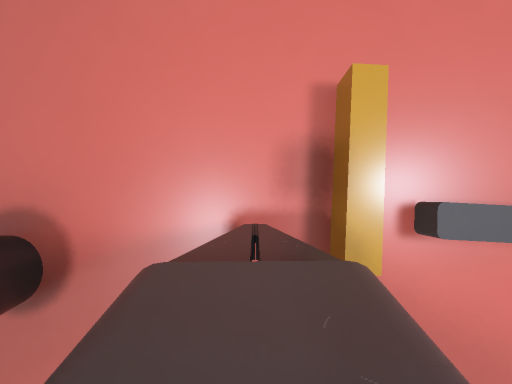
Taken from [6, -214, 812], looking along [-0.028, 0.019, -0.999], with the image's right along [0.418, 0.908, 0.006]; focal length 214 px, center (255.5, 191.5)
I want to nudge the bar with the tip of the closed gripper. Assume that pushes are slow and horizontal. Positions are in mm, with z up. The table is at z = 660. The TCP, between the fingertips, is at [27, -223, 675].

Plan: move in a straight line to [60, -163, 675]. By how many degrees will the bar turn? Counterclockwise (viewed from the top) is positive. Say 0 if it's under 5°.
19

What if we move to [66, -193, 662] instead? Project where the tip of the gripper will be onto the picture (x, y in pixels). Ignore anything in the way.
[318, 264]

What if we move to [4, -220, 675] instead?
[244, 199]

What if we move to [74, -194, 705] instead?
[350, 308]
